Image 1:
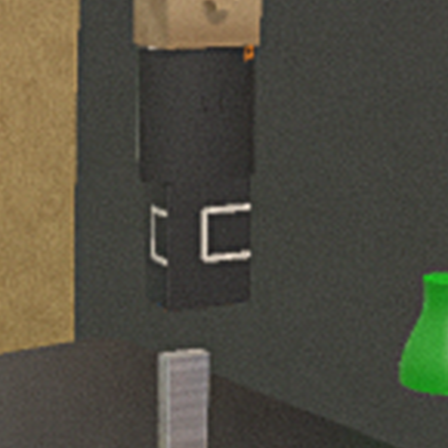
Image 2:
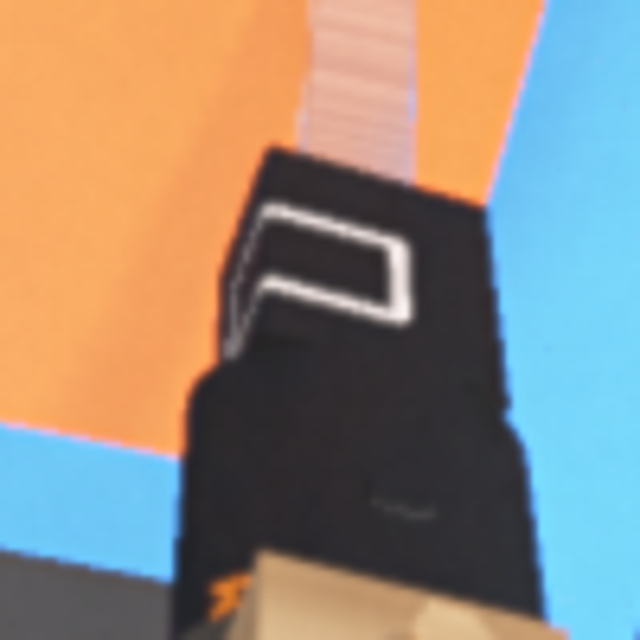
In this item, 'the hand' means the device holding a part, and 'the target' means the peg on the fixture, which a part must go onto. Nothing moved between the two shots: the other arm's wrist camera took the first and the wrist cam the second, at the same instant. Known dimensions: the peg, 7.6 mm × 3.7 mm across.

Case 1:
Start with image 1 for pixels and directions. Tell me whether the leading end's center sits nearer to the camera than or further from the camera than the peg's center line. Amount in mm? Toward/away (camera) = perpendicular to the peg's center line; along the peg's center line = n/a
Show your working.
Image 1: leading end at [197, 299], peg at [184, 353]
Image 2: leading end at [352, 241], peg at [350, 208]
Let g be the gap along the axis, d the offset away from image 1's camera, and s the offset to the right in image 1
s ≈ 1.9 mm
In image 1 it looks 8.6 mm out along the axis: 0.97 g + 0.26 d = 8.6
In image 2 it looks 0.3 mm across the axis (right is positive): -0.62 d - 0.78 s = 0.3
Solving: g = 9.6 mm, d = -2.9 mm
Answer: 2.9 mm nearer
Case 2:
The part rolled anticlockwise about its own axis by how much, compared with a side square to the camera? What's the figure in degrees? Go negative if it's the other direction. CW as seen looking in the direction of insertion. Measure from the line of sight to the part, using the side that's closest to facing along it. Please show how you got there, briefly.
Across its leading end, its midline runs from [156, 305] to [238, 294]
Square to the camera, that would run from [153, 301] to [242, 298]
So it's rolled about 22° anticlockwise
Answer: 22
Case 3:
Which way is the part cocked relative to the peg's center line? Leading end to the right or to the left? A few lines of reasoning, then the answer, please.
Leading end at [197, 299]
30 mm back along its center line: [196, 113]
If it were straight, that would be at [204, 113]
The difference has a component of 7.8 px to the left
At about 6.53 px/mm, that's 7.8 / 6.53 = 1.2 mm
Its back end leans asin(1.2 / 30) = 2° that way, so its leading end points to the right
Answer: right
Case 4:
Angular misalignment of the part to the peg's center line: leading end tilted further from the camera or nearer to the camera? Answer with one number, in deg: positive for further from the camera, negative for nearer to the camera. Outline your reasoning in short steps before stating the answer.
If it were straight, the part would be seen about 77° from end-on
It's seen about 76° from end-on
Its back end leans 77 - 76 = 1° nearer to the camera, so its leading end points further from the camera
Answer: 1
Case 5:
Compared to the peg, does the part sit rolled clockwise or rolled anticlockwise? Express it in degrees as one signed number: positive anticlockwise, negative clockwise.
-6
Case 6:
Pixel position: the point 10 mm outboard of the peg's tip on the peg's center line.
[186, 293]
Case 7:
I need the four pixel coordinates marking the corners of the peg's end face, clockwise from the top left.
[158, 353], [199, 348], [210, 353], [169, 358]
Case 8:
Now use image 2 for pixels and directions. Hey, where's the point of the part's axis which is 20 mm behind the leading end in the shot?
[358, 436]
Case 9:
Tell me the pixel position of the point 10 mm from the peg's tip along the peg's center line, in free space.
[345, 291]
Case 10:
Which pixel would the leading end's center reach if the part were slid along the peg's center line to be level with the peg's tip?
[357, 162]
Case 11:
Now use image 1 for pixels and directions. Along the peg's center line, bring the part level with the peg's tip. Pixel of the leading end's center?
[196, 358]
